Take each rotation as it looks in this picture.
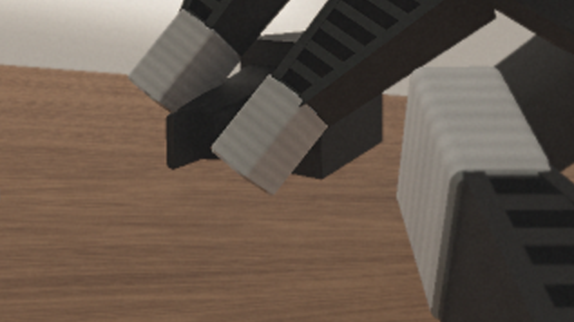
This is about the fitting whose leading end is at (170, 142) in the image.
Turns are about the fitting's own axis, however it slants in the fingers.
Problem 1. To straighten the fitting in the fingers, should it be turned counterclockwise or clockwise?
clockwise
